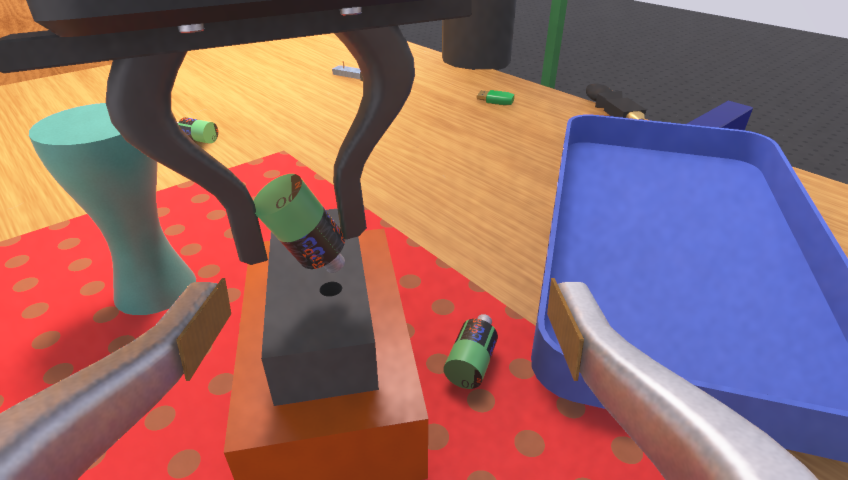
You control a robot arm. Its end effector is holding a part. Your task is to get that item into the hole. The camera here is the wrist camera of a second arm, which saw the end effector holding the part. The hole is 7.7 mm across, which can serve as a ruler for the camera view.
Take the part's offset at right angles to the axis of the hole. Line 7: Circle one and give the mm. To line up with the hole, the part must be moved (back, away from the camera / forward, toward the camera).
Back, away from the camera, 2.8 mm
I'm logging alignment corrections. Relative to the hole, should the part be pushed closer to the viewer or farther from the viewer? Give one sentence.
It should be pushed farther from the viewer.
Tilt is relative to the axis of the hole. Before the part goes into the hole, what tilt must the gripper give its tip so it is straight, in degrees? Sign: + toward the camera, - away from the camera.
+5°
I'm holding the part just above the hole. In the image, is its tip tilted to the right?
Yes
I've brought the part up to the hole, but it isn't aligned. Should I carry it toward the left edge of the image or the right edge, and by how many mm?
The left edge, 2.7 mm
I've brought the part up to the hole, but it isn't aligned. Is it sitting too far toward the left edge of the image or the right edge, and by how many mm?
The right edge, 2.7 mm
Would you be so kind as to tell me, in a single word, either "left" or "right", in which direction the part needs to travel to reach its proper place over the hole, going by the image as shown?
left
